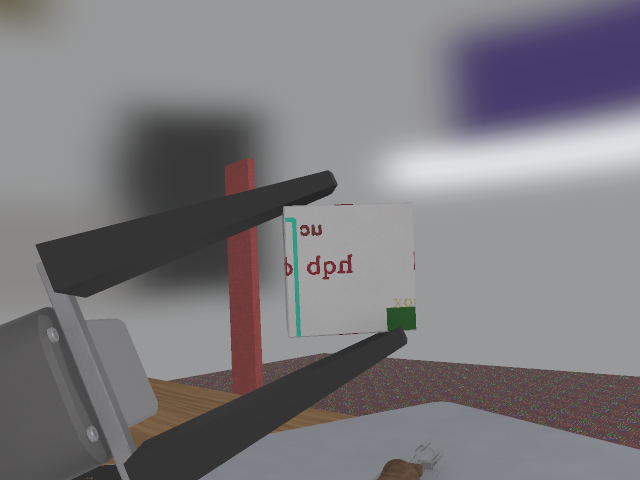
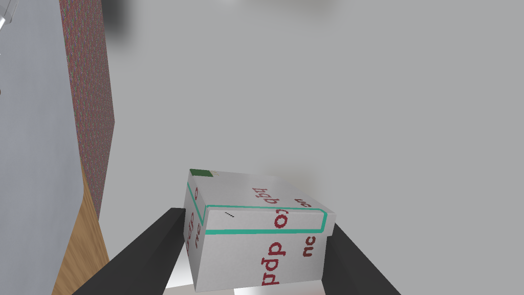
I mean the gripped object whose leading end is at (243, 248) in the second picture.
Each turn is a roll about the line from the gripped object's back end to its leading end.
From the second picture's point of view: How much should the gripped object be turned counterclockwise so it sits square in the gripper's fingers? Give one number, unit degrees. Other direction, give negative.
-21.2
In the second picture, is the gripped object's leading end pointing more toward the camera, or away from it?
Away
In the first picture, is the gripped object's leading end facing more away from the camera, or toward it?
Toward
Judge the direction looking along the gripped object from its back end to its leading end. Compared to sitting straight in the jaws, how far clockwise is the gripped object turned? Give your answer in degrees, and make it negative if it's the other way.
-21.2
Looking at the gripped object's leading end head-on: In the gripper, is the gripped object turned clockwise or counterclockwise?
Clockwise
